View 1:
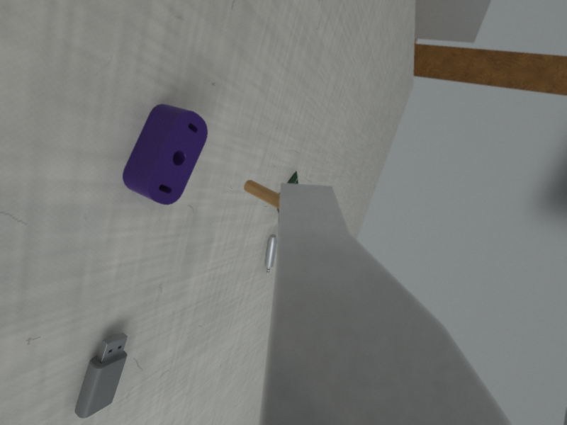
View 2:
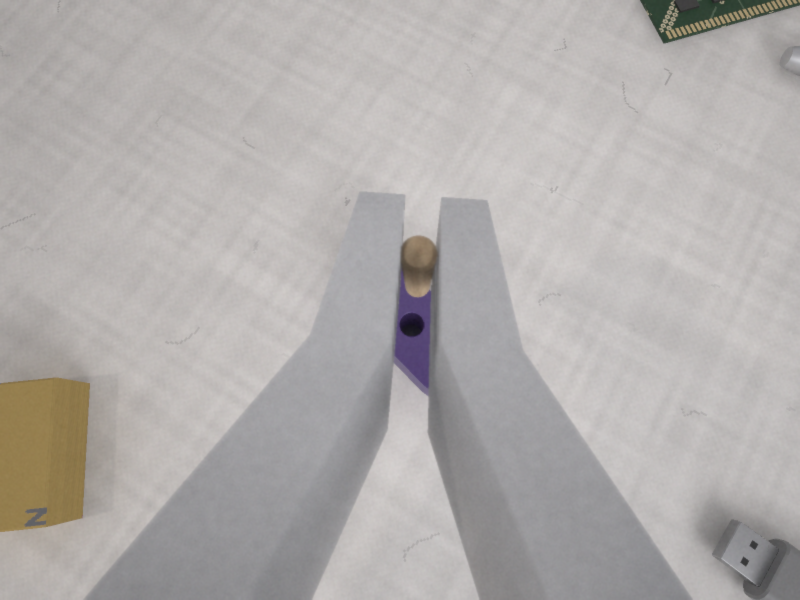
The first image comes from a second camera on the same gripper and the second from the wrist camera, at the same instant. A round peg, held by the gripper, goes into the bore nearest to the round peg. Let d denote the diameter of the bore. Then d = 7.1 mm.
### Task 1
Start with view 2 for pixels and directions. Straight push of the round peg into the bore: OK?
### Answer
Not yet. Swing the round peg's back end 10 degrees up in the image, pivoting on its tip. Then push it straight in.
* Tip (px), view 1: x=247, y=185
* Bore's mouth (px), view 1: x=179, y=158
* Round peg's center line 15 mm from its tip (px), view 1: x=273, y=198
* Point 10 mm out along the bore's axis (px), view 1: x=194, y=163
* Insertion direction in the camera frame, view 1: [-0.86, -0.34, 0.39]
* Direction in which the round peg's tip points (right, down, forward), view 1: [-0.75, -0.41, 0.52]
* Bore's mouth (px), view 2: x=411, y=324
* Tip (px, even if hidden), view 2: x=417, y=285
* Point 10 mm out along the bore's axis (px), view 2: x=412, y=316
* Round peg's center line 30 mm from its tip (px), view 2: x=418, y=263
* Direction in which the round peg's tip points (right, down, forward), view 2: [0.03, 0.08, 1.00]
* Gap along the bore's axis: 40.8 mm
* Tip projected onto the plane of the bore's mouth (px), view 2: x=413, y=326
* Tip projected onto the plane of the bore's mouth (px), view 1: x=178, y=159
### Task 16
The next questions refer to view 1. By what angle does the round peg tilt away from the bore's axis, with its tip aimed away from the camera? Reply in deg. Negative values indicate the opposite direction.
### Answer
9
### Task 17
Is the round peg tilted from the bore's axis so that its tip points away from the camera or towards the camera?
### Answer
Away
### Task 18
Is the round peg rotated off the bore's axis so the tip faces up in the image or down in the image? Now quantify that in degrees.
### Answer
Up, 5 degrees
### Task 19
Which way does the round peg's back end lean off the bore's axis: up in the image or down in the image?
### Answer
Down
